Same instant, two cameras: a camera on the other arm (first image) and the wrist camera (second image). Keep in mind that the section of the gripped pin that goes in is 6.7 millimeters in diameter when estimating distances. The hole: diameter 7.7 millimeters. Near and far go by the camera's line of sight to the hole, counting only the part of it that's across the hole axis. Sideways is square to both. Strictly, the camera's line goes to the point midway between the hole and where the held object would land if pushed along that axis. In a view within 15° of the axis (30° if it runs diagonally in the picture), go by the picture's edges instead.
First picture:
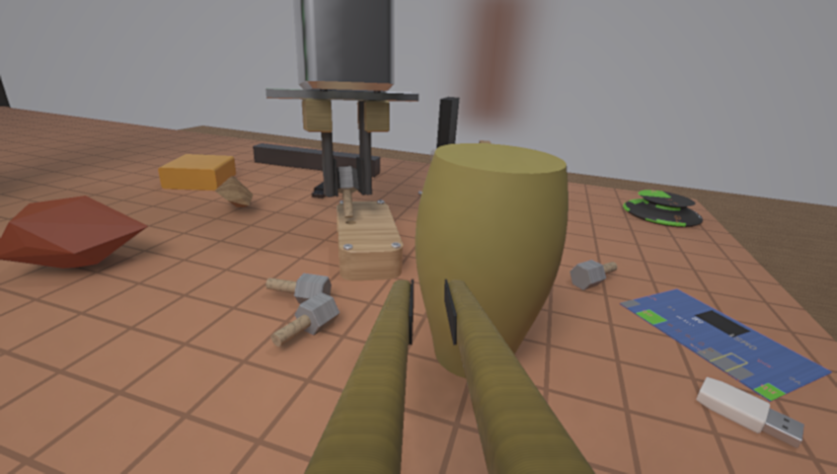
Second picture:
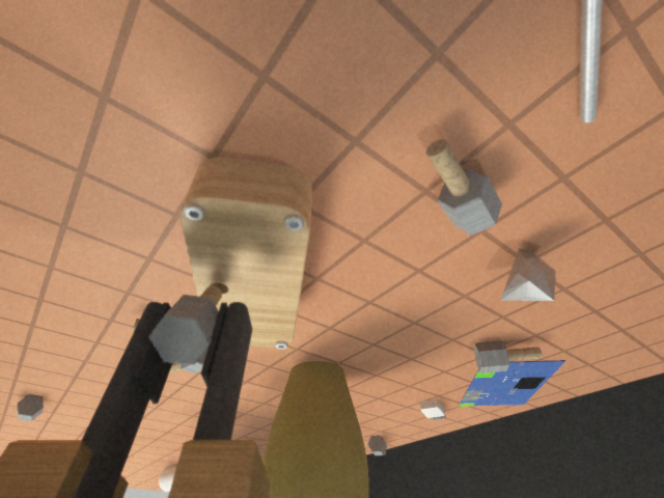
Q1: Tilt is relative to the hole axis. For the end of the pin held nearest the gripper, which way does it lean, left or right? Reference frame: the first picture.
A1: left

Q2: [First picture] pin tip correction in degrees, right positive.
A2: -4.2

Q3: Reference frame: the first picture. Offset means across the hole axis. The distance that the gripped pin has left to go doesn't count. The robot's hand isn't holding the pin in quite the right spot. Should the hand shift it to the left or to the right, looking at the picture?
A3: It should shift it to the right.

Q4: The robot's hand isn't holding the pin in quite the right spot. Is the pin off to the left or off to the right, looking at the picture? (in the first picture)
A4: It's off to the left.

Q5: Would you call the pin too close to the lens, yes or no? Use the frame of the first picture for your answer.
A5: No

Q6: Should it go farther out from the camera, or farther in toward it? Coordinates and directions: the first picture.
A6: Farther in toward the camera, 2 mm.

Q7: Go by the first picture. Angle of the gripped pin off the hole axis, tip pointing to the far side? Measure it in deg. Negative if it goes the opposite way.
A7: -33.2

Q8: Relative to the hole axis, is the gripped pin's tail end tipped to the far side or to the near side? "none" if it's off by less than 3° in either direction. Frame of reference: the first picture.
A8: Far side

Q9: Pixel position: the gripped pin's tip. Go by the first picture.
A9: (348, 216)

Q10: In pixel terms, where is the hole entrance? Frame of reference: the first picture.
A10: (350, 222)

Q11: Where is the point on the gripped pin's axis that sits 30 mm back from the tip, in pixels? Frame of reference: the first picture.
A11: (345, 177)

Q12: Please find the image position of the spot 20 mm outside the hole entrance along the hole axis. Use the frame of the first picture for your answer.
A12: (350, 196)

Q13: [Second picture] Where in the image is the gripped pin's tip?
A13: (213, 293)

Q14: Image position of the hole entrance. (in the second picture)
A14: (218, 288)

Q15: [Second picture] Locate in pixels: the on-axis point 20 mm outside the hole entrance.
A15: (207, 334)

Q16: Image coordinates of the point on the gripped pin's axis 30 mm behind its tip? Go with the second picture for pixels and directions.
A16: (186, 331)

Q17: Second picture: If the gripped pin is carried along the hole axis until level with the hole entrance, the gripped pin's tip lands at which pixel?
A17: (215, 285)

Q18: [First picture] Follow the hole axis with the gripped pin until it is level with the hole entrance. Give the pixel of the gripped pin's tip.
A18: (349, 221)

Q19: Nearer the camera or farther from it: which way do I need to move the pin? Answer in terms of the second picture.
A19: Farther from it.

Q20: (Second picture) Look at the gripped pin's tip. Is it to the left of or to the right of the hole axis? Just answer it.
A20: Left

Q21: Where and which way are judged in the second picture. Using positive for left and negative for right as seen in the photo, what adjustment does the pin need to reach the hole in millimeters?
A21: -2 mm
